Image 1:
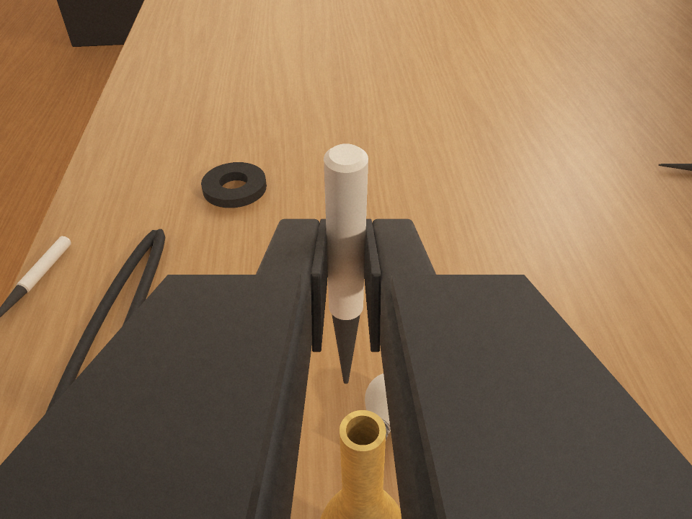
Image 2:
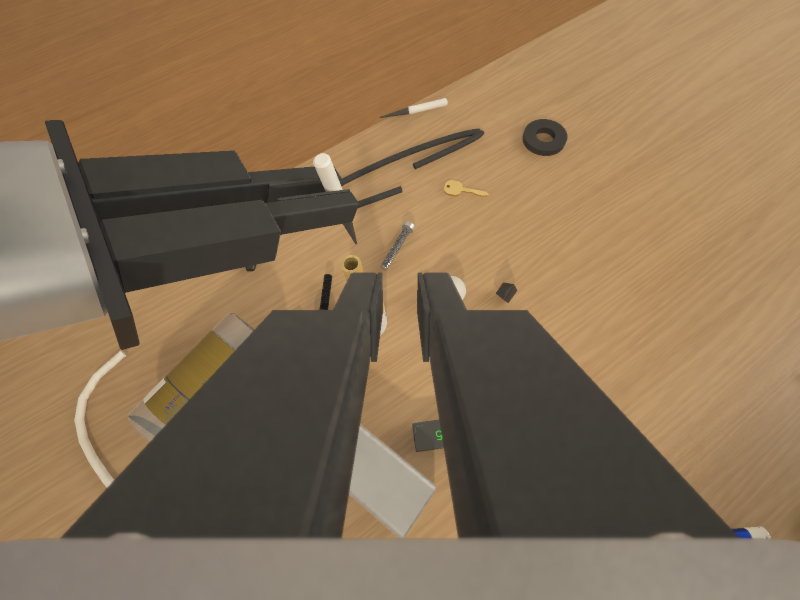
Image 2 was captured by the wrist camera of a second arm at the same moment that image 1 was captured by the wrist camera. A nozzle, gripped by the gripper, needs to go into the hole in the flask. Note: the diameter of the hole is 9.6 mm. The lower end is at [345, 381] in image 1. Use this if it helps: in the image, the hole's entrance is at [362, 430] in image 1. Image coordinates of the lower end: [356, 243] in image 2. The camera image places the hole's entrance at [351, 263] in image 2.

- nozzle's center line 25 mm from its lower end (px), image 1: [345, 329]
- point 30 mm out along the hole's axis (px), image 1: [362, 365]
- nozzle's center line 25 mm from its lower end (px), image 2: [347, 222]
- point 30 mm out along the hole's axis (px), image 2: [343, 239]
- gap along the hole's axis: 12.0 mm
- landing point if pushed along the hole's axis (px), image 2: [358, 252]
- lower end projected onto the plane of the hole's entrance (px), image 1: [346, 405]
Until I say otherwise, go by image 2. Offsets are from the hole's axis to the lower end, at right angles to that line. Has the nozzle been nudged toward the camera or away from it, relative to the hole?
Away from it
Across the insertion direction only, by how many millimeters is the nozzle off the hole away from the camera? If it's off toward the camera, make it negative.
+6.5 mm
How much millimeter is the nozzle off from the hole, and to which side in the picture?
6.6 mm to the right
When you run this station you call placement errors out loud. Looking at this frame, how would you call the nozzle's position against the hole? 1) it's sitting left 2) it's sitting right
2
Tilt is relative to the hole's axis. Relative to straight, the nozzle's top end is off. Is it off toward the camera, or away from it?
toward
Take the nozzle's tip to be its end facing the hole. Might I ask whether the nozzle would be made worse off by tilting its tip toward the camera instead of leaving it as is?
No
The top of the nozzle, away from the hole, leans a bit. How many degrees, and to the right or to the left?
5° to the left
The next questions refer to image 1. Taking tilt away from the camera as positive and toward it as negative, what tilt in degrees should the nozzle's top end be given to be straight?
+5°
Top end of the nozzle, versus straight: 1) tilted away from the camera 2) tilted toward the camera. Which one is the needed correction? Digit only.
1
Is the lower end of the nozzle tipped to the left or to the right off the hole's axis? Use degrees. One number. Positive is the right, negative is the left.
-1
